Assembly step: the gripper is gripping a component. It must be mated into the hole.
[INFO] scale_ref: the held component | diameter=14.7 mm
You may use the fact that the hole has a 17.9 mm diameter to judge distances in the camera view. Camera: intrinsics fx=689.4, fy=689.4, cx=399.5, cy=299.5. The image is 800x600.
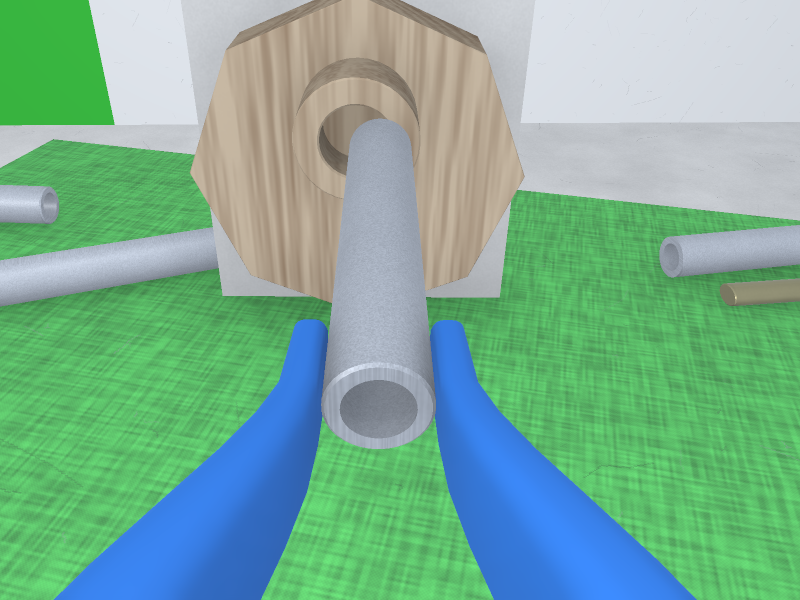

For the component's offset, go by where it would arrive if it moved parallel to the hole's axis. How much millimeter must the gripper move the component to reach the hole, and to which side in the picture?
5.8 mm to the left
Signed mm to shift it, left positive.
5.8 mm
